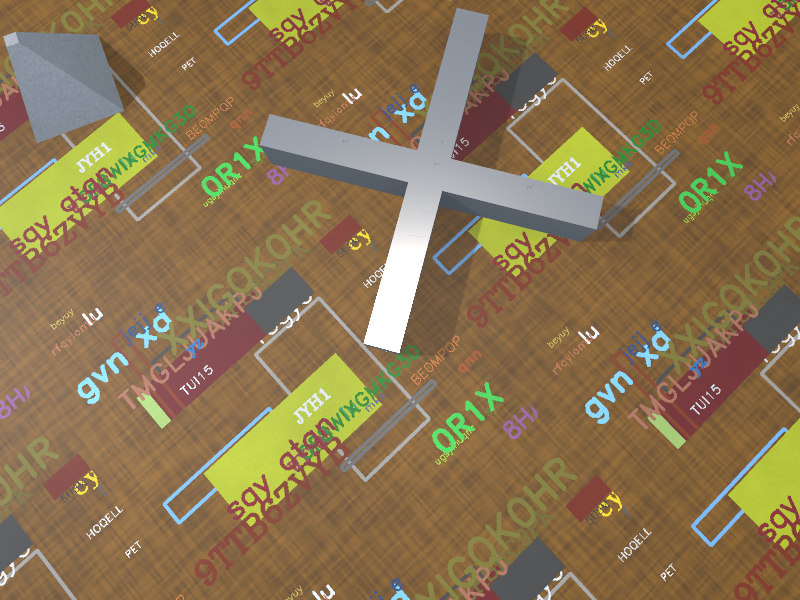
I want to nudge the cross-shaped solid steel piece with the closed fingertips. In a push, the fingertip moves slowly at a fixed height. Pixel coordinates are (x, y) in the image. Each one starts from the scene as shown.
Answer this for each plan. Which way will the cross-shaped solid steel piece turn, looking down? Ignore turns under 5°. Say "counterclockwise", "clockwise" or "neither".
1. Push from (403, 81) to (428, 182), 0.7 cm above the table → neither
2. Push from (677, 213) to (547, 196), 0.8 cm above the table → neither
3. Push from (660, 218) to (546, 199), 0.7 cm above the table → neither
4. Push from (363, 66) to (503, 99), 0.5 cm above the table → clockwise
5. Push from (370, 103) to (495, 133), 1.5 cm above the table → clockwise
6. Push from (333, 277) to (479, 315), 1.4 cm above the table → counterclockwise
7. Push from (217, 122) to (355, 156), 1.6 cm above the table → neither
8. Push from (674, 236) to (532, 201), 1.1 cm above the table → neither
